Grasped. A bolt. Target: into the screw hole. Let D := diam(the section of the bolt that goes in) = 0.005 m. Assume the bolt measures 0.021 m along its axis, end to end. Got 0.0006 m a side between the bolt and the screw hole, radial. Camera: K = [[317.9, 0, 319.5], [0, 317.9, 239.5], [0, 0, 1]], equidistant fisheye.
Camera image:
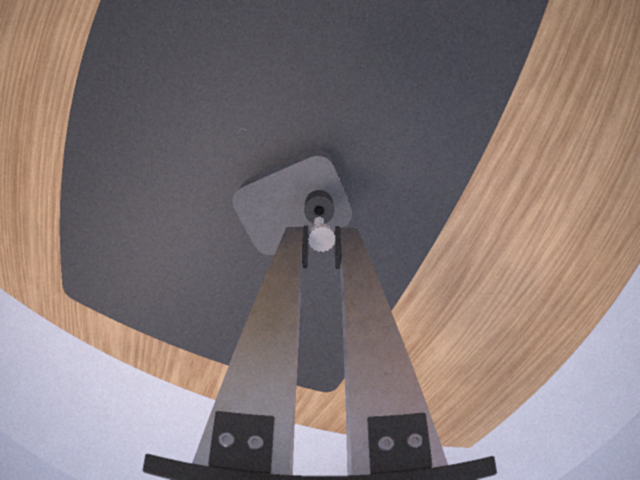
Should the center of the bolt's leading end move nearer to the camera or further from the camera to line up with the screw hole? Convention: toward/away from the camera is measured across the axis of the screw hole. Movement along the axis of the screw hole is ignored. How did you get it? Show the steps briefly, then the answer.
Tip at (318, 221), screw hole at (319, 210)
Gap along the axis ≈ 26.3 mm
Pushed straight in, it lands at (318, 204)
Its miss has a component of 6.9 px nearer to the camera
Scale that way ≈ 1.64 px/mm
Offset = 6.9 / 1.64 = 4.2 mm
So: further
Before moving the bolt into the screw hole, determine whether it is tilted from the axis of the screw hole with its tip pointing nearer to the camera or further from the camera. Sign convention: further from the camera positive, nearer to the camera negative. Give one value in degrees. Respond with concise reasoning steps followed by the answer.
If it were straight, the bolt would be seen about 22° from end-on
It's seen about 22° from end-on
Its tail end leans 22 - 22 = 0°
So: 0
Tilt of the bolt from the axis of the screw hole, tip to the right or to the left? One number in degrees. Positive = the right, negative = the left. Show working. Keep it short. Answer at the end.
Tip at (318, 221)
20 mm back along its center line: (321, 238)
If it were straight, that would be at (319, 238)
The difference has a component of 2.3 px to the right
At about 2.29 px/mm, that's 2.3 / 2.29 = 1.0 mm
Its tail end leans asin(1.0 / 20) = 3° that way, so its tip points to the left
So: -3
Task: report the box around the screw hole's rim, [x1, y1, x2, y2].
[313, 205, 324, 215]
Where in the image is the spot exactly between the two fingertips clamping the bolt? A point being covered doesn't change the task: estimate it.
(321, 233)
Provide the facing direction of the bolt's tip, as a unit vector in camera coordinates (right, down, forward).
[-0.07, -0.43, 0.90]
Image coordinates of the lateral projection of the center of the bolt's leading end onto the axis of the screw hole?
(319, 229)
